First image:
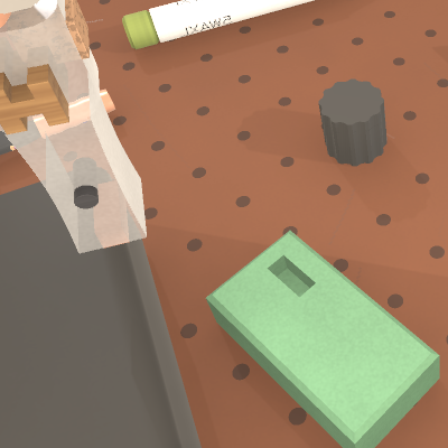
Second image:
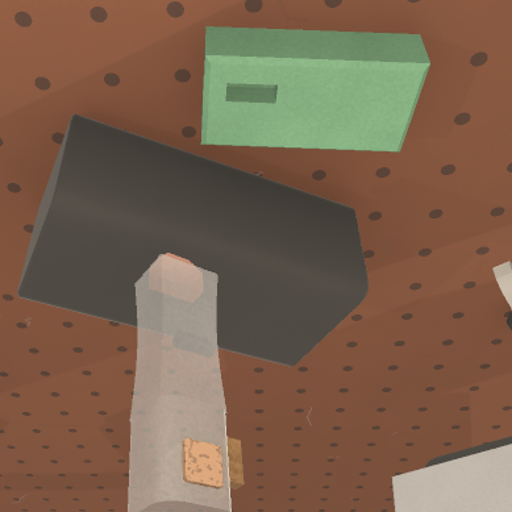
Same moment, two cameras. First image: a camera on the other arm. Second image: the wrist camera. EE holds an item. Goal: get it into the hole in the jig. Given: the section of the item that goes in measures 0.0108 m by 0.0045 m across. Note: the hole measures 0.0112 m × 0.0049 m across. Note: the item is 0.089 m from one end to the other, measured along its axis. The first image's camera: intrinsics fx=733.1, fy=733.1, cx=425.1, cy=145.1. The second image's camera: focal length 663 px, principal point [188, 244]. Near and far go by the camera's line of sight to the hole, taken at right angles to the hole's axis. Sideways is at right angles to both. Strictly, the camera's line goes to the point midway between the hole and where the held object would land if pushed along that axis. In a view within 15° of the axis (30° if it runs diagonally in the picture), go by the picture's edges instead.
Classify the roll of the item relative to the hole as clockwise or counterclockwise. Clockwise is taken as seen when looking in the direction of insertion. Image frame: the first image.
Clockwise
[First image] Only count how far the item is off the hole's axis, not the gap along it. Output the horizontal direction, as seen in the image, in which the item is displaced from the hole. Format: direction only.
left
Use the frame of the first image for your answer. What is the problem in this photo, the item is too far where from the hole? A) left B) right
A
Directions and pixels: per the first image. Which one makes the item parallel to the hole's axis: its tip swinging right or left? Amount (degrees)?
1° right
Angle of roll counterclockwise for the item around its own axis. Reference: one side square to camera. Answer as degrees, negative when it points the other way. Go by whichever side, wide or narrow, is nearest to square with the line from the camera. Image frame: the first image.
-17
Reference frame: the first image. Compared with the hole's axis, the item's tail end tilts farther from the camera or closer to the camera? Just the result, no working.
Closer
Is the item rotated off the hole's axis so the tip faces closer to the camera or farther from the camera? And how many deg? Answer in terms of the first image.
3° farther
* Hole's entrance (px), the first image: [291, 275]
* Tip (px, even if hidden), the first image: [120, 231]
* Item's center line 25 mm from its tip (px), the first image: [76, 148]
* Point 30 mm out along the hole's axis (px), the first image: [268, 193]
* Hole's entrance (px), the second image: [251, 93]
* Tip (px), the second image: [175, 259]
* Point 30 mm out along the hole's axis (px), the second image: [256, 187]
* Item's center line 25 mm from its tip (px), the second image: [177, 356]
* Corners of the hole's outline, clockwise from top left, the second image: [227, 83], [278, 85], [275, 103], [225, 101]
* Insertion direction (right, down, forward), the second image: [0.03, -0.75, 0.66]
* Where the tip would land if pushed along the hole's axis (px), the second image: [180, 171]
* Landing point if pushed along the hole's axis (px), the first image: [161, 306]
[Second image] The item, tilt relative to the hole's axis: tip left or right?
Left
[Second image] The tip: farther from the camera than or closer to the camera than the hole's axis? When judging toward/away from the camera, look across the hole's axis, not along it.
Farther
